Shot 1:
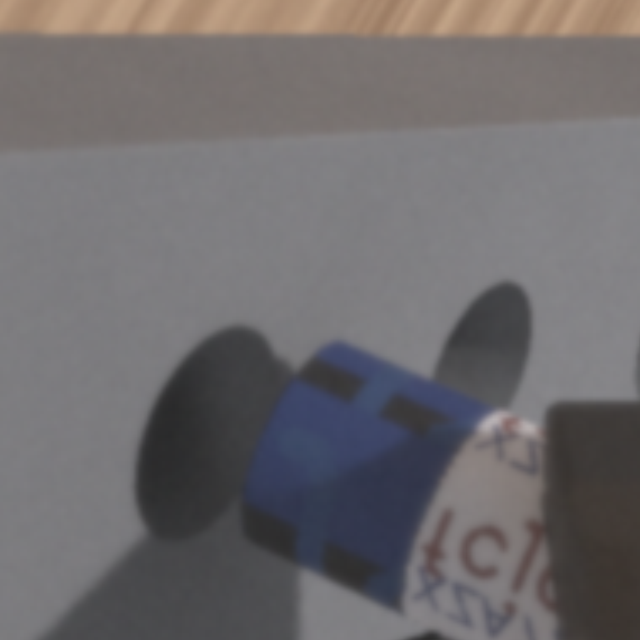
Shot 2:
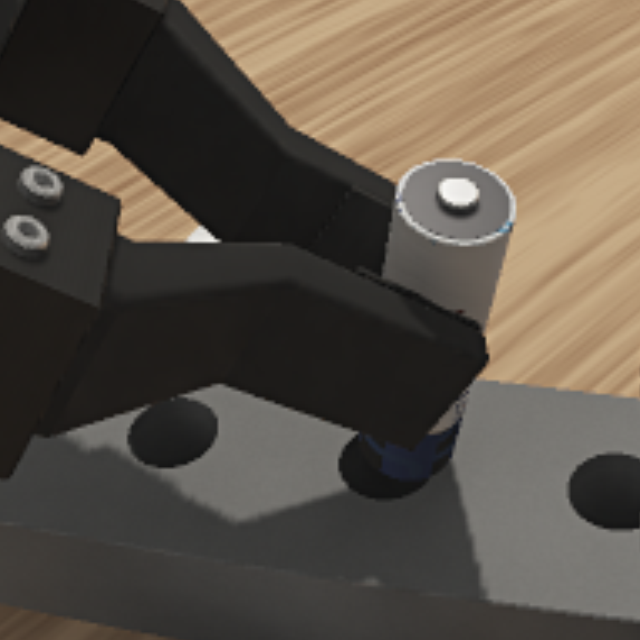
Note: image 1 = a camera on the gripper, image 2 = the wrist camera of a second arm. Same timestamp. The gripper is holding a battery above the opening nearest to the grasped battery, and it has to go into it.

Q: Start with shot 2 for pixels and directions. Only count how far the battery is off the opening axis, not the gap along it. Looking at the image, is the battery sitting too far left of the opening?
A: No

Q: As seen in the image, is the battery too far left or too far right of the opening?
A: Too far right

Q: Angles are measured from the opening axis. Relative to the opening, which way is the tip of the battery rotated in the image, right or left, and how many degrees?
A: Left, 9 degrees

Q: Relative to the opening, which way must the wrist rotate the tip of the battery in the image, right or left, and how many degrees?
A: Right, 9 degrees

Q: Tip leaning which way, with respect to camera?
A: Away from the camera.

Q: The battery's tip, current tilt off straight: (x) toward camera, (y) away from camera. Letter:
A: y
